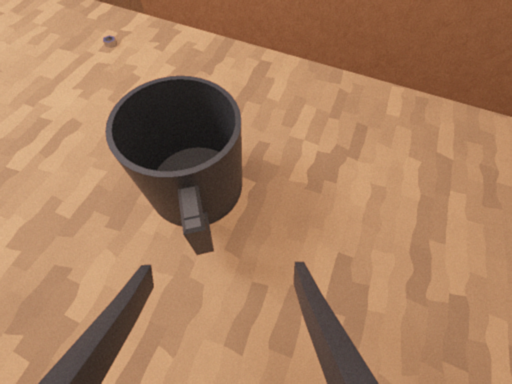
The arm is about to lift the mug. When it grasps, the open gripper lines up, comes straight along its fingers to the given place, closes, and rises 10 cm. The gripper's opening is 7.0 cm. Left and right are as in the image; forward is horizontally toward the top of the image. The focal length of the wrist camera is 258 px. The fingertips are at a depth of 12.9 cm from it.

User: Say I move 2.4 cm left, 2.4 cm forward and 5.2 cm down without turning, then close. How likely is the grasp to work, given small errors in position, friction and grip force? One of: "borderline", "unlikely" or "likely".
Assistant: borderline

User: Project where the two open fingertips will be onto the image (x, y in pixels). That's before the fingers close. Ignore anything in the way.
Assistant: [148, 253] and [246, 251]

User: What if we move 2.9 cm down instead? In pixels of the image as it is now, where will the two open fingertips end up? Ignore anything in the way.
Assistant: [168, 284] and [285, 281]
